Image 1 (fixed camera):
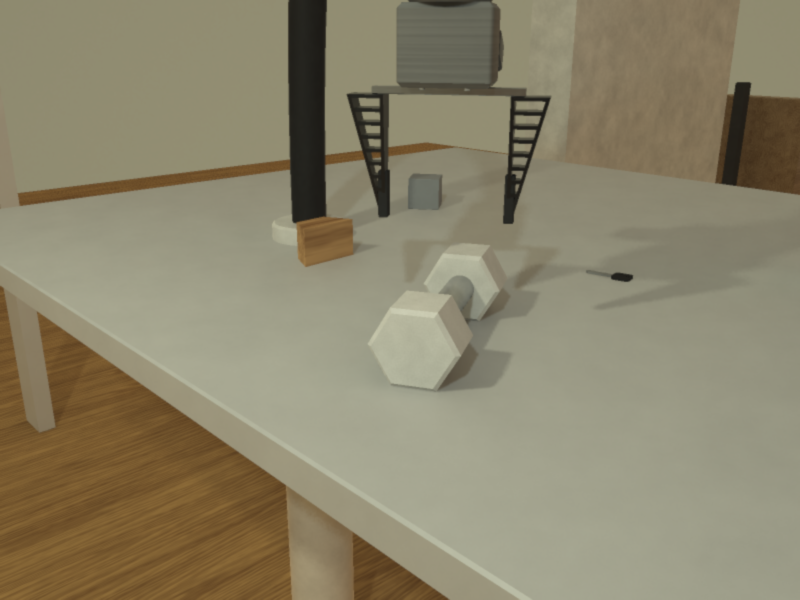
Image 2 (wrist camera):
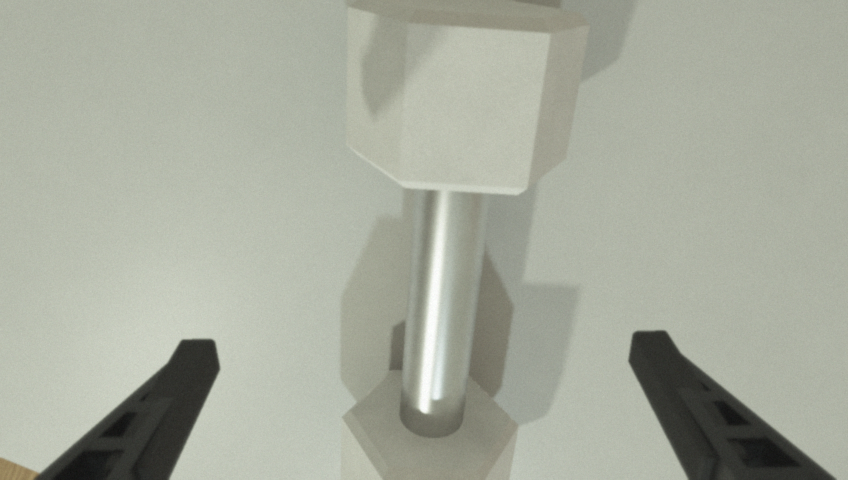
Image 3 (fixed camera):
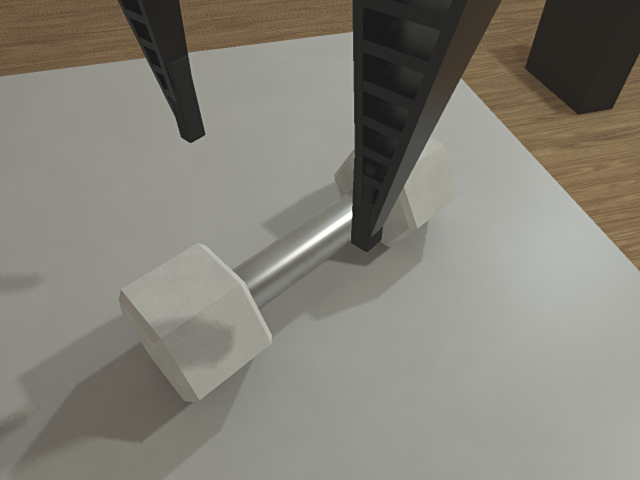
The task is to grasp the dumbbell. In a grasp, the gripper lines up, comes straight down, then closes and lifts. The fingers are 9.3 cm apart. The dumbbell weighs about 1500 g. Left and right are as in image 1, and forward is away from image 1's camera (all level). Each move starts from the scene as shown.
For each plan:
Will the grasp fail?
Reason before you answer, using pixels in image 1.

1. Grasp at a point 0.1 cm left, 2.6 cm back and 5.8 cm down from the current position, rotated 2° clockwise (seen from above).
Open fingertips: (387, 292) and (501, 302)
Their height above the table: 3.7 cm
Way in: clear.
The fingers overlap it by 0.5 cm from their tips.
They meet a corner or a slope.
That's too steep for friction to hold.
Answer: Yes.

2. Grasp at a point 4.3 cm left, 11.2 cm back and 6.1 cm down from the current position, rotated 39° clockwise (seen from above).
Open fingertips: (351, 324) and (433, 364)
Their height above the table: 3.3 cm
Way in: clear.
The fingers overlap it by 2.5 cm from their tips.
They meet a corner or a slope.
That's too steep for friction to hold.
Answer: Yes.
